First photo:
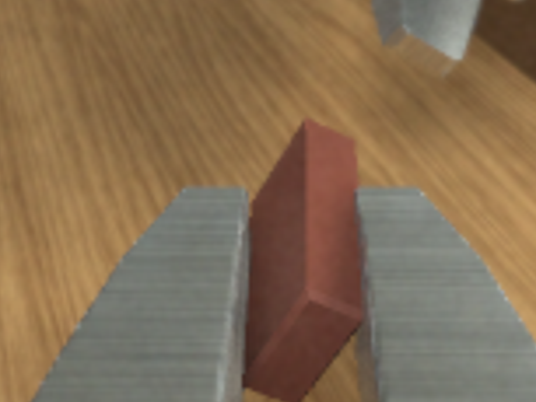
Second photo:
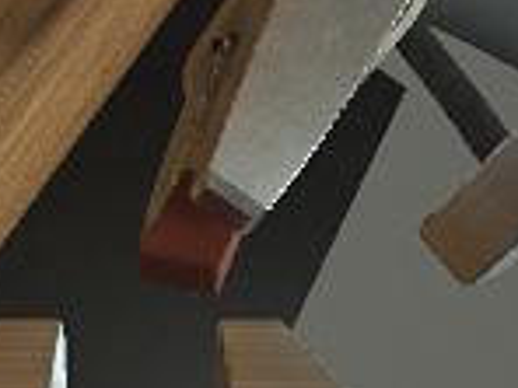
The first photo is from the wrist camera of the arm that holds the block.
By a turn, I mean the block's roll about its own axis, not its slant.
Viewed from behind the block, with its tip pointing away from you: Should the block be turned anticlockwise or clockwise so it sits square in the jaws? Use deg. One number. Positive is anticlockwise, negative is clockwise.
28

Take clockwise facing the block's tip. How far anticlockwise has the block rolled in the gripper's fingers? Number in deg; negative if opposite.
28

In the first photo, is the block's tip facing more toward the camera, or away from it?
away
